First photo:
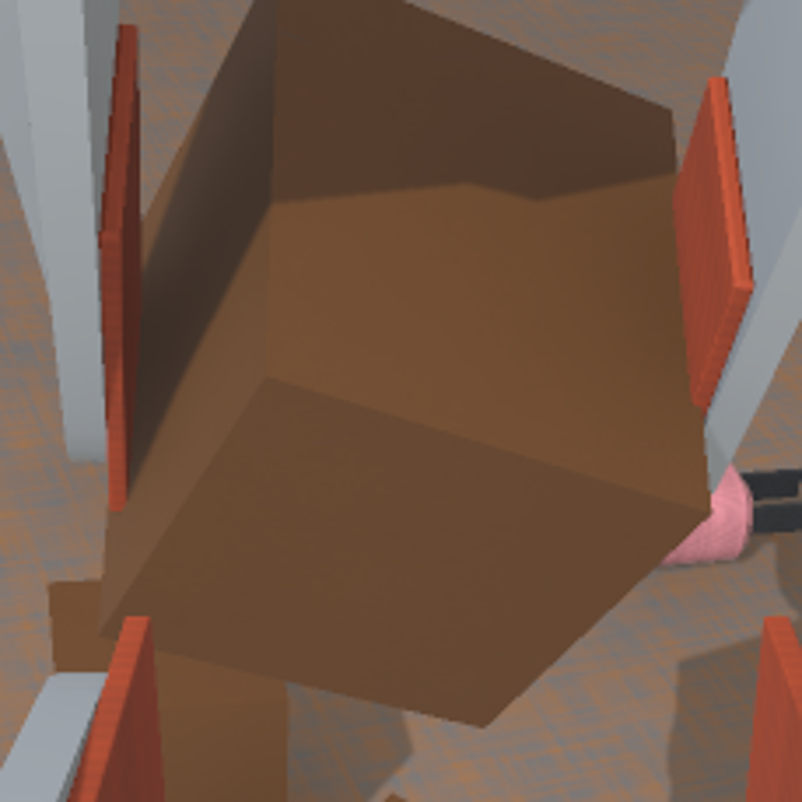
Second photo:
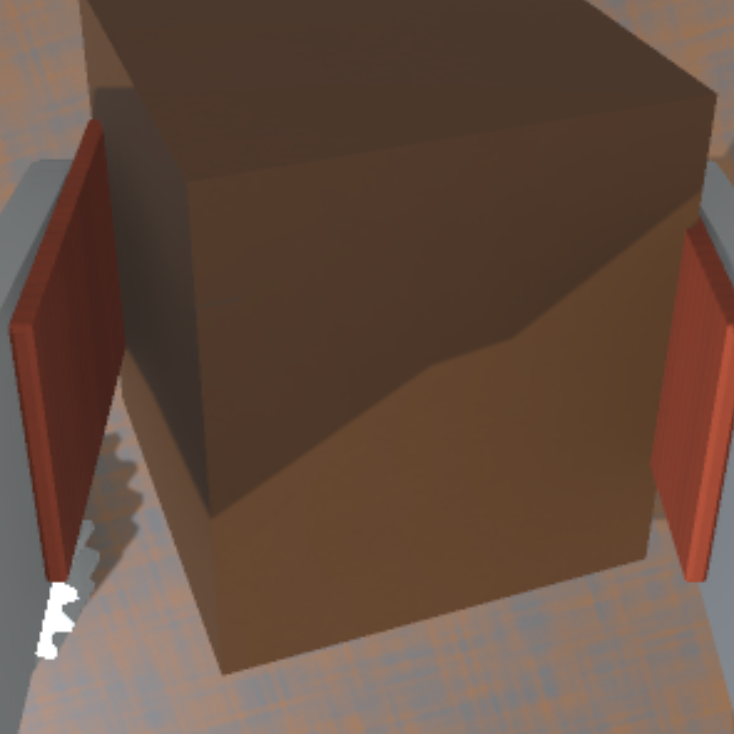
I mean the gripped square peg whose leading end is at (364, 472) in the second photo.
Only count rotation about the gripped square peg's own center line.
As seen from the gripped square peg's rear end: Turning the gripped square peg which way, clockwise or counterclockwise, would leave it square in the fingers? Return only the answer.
Clockwise

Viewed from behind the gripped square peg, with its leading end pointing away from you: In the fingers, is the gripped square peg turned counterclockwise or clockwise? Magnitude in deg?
Counterclockwise, 20 degrees

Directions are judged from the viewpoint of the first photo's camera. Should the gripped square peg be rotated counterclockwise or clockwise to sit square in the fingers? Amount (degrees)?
Counterclockwise, 20 degrees

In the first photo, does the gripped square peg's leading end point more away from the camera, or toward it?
Toward

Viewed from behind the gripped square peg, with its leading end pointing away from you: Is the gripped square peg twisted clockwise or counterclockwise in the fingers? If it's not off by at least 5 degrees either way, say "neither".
Counterclockwise
